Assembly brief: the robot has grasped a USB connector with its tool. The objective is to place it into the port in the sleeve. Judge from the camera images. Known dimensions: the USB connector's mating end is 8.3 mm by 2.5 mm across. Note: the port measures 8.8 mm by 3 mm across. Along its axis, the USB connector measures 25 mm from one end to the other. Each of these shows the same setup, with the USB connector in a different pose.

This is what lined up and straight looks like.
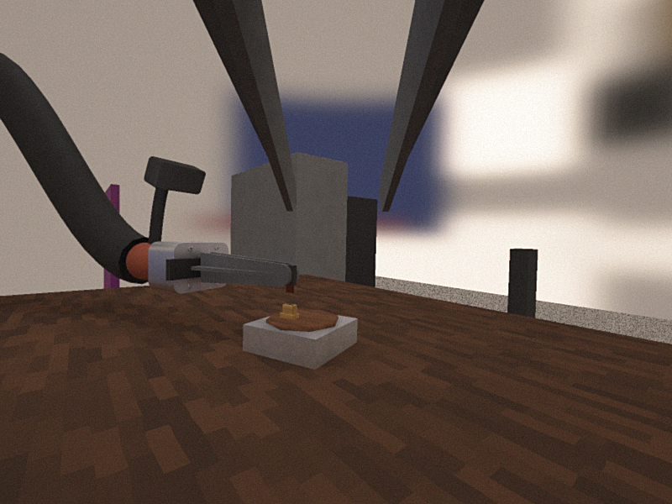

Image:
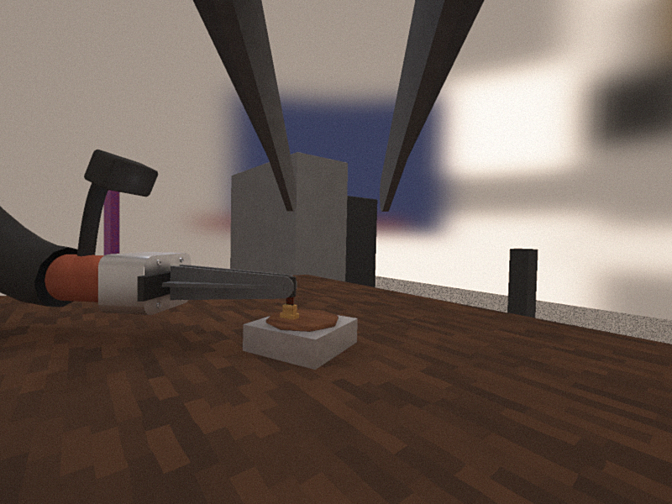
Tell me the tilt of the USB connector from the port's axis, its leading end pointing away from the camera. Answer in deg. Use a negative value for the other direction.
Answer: 0
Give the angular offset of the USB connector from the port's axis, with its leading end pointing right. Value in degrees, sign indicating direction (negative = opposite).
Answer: 0
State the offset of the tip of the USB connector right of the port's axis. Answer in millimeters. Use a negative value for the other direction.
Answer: 0
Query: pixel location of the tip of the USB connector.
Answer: (289, 304)
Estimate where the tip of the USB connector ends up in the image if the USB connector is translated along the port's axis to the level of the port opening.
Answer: (289, 304)
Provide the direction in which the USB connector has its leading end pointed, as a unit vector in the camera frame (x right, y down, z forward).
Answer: [-0.02, 1.00, 0.03]

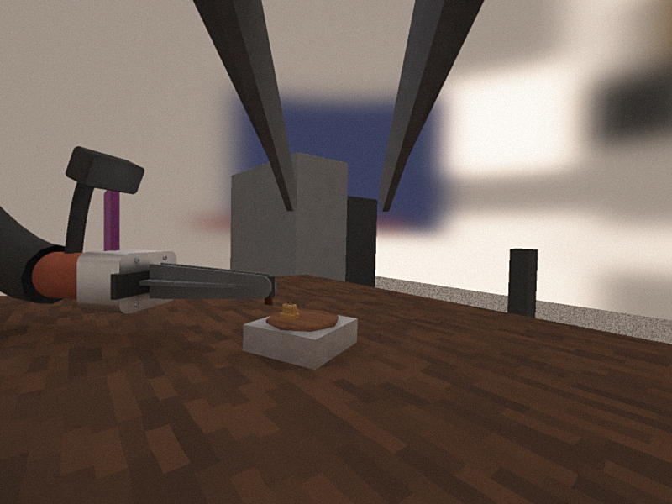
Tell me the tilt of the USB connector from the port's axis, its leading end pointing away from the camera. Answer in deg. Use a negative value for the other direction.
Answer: 0
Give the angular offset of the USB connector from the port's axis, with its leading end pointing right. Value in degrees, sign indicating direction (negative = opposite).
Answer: 0
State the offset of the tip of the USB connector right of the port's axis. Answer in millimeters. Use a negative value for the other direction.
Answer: -18
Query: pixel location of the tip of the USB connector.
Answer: (268, 304)
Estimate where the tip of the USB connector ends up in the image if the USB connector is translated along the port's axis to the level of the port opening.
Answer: (268, 307)
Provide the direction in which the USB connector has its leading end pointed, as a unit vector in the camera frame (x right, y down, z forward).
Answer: [-0.02, 1.00, 0.03]

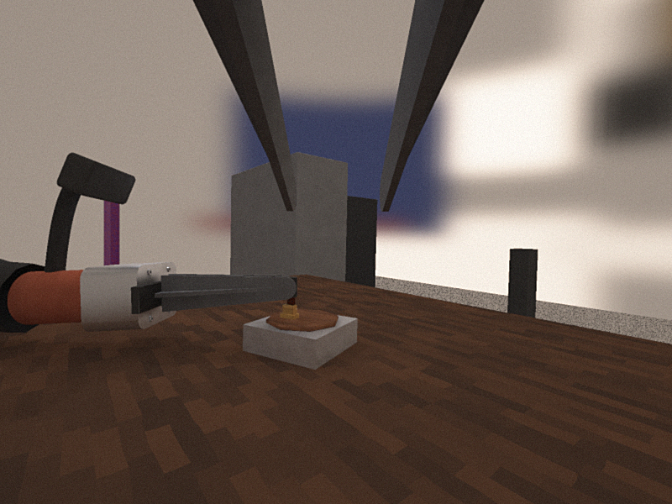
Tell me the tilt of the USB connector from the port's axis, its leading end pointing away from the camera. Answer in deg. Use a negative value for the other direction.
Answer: 0
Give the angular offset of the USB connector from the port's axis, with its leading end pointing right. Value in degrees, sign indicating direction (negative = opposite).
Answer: +1
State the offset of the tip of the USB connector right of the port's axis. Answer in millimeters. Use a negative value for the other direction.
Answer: +1
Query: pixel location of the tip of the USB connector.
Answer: (291, 304)
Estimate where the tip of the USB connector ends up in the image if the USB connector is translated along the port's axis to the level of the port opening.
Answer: (291, 304)
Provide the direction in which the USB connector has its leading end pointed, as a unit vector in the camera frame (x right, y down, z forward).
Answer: [-0.01, 1.00, 0.02]

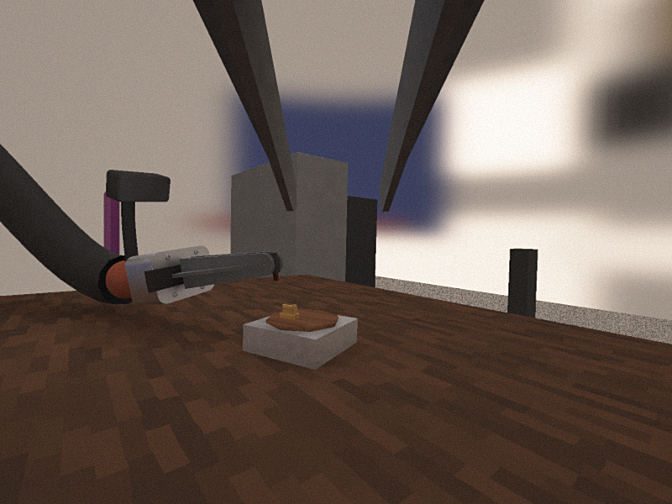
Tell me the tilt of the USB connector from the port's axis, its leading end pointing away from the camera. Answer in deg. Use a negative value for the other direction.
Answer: 0
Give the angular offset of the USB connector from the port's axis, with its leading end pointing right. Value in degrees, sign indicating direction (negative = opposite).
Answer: +11
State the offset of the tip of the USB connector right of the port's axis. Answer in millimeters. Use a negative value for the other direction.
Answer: -12
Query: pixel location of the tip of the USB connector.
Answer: (276, 280)
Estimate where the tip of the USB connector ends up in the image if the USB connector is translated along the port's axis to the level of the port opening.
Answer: (276, 305)
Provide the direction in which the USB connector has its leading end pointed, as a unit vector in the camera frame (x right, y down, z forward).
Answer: [0.16, 0.99, 0.06]

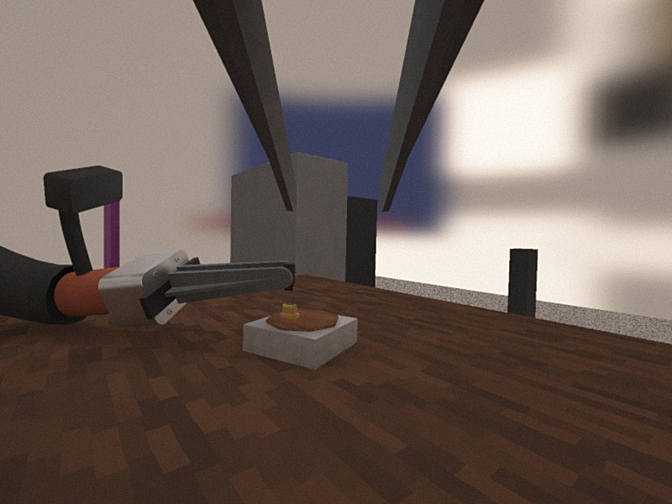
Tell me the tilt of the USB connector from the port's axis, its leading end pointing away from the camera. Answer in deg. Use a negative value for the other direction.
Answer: +6
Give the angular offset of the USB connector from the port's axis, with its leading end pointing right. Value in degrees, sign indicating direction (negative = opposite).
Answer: 0
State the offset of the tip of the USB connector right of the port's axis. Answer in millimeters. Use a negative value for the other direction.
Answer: -1
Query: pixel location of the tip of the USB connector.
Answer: (288, 290)
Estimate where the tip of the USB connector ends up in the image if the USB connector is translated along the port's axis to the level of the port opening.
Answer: (288, 304)
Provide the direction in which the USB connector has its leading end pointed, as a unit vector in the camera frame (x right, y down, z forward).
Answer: [-0.03, 0.99, 0.13]

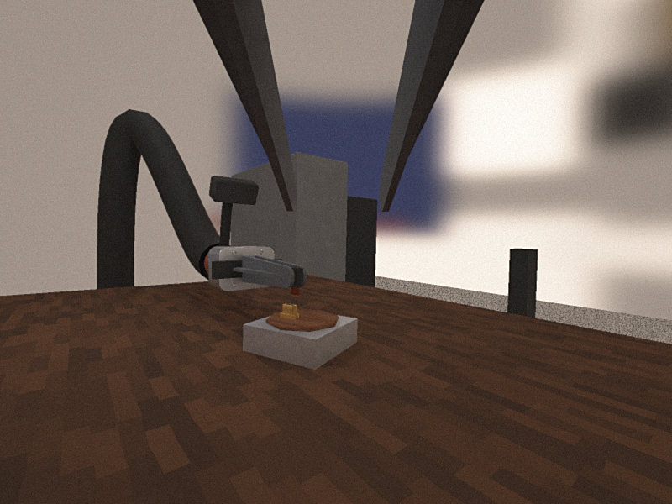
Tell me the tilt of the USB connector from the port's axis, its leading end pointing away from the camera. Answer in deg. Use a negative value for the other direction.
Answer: -6
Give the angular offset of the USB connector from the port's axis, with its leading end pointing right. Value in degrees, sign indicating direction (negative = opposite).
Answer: -4
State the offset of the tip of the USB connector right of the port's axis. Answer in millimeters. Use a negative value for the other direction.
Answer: +5
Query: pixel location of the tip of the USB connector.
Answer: (294, 294)
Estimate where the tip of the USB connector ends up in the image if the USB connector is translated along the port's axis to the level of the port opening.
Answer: (294, 303)
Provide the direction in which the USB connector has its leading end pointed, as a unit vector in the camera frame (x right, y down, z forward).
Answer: [-0.08, 0.99, -0.08]
